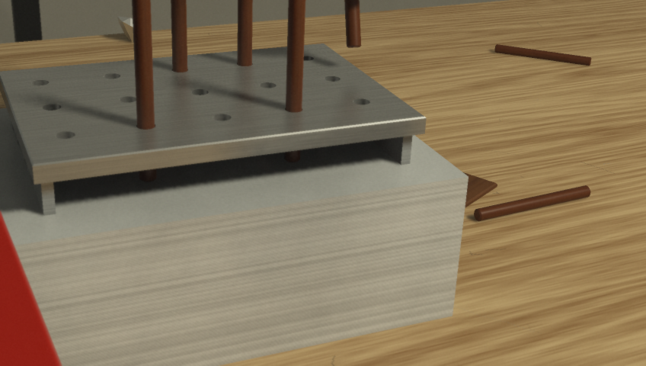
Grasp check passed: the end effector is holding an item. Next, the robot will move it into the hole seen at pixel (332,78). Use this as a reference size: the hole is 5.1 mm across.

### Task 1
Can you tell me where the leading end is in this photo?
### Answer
(353, 47)
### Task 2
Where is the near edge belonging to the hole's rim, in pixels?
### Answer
(331, 81)
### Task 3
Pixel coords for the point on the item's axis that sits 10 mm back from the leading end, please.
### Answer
(352, 15)
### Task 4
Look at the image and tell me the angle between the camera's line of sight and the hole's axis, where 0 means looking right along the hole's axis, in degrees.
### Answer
71°
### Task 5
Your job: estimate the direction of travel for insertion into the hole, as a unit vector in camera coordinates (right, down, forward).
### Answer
[-0.04, 0.91, 0.42]
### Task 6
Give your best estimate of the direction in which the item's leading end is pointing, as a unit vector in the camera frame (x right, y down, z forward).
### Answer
[0.05, 1.00, 0.07]
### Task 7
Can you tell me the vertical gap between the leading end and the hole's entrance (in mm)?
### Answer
7.5 mm
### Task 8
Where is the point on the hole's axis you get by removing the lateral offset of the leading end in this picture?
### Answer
(333, 55)
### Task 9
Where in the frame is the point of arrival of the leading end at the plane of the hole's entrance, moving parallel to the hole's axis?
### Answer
(352, 70)
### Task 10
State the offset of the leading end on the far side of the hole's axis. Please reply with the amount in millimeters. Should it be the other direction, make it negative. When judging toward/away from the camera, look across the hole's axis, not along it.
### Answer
9.4
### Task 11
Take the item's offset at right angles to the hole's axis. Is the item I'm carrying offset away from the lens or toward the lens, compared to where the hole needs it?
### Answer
It's offset away from the lens.
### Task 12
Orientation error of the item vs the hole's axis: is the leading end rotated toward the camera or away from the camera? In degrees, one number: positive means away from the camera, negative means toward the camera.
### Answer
-21
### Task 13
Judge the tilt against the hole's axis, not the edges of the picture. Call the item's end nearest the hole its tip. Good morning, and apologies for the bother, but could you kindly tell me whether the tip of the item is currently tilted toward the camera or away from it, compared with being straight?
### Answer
Toward
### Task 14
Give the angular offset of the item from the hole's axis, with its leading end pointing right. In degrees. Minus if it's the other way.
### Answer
6
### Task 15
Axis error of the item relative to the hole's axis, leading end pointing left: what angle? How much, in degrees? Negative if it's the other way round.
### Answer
-6
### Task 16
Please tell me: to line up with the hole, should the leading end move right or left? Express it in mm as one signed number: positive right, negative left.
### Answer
-6.3
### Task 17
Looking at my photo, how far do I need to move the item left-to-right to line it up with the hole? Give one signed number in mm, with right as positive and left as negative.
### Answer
-6.3 mm
